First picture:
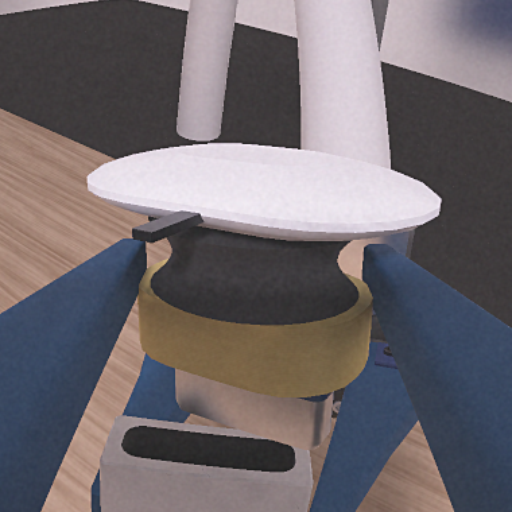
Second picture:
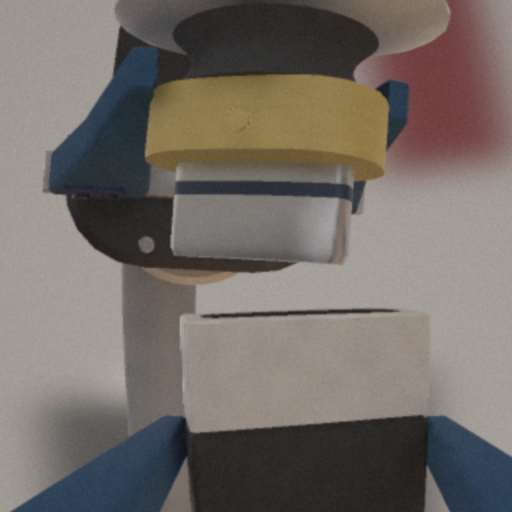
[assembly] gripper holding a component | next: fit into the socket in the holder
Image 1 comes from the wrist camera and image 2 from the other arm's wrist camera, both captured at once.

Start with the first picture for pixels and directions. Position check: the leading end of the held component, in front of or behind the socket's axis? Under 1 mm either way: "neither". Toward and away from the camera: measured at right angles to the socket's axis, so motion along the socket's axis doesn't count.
in front

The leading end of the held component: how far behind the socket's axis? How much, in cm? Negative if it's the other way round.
-0.18

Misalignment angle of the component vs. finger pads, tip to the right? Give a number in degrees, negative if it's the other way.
0

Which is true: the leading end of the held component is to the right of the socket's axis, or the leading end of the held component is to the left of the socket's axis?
right

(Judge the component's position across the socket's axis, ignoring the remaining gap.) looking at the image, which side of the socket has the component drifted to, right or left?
right

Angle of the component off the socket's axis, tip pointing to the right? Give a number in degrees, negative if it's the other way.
5

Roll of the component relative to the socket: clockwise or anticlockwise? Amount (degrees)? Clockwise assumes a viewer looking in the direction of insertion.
clockwise, 28°

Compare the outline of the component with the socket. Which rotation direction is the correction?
Counterclockwise

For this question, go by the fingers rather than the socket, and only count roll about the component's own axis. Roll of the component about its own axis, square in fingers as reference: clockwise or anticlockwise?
clockwise
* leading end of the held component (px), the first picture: (250, 421)
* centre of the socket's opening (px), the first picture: (208, 449)
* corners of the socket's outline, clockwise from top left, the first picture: (128, 423), (293, 441), (296, 473), (117, 454)
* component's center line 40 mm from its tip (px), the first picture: (255, 185)
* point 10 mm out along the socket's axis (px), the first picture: (213, 402)
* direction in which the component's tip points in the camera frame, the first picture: [-0.02, 0.97, 0.25]
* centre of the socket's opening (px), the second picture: (302, 312)
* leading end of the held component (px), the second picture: (256, 259)
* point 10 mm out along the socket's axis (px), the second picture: (300, 246)
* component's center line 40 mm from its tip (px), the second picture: (277, 13)
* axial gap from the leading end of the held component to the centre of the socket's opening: 0.82 cm
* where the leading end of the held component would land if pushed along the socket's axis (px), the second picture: (257, 313)
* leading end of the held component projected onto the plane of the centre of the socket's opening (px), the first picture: (245, 459)

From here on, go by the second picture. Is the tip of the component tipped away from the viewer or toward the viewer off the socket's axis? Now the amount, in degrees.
toward, 1°

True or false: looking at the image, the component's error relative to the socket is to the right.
False
